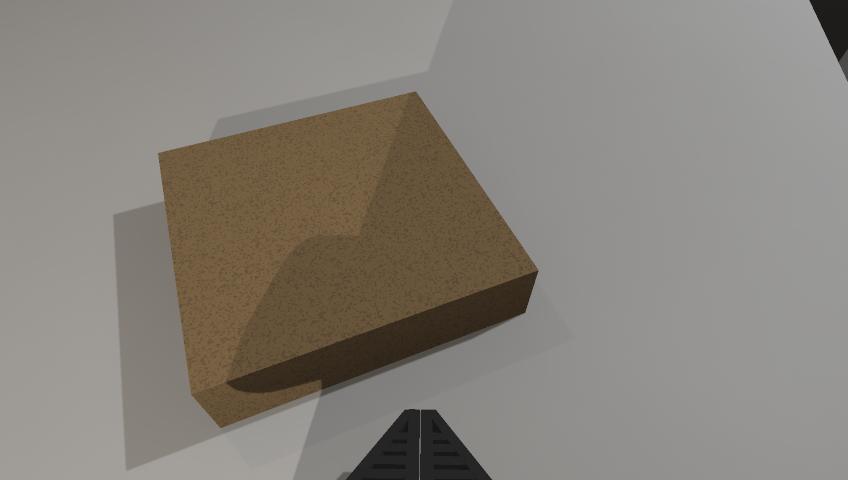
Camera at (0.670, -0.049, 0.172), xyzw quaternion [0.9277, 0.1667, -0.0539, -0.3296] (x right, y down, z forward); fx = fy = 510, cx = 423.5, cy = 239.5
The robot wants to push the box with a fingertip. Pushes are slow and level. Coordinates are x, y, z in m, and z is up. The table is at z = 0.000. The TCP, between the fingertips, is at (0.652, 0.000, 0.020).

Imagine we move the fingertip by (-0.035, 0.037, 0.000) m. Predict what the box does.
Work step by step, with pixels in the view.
The push goes from (420, 424) to (363, 291).
In the view, it goes mostly up.
The center of mass is at (335, 230). Projected to the push's height, it's at (333, 220).
The push's line passes through the center of mass.
Pushing up, through the center of mass, slides it with almost no turn.
Answer: It slides along with almost no turn.

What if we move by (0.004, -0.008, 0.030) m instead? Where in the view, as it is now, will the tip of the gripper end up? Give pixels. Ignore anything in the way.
(425, 417)

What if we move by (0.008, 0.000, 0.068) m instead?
(459, 311)
